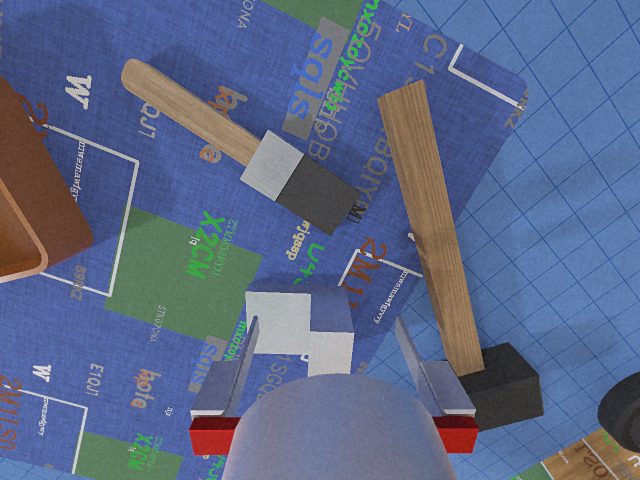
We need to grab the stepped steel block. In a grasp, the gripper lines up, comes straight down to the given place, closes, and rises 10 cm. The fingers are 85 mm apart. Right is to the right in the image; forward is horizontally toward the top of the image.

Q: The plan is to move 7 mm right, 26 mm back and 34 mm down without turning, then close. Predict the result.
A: It's held firmly, and lifts cleanly.

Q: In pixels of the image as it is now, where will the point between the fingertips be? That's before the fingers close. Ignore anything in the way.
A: (334, 325)
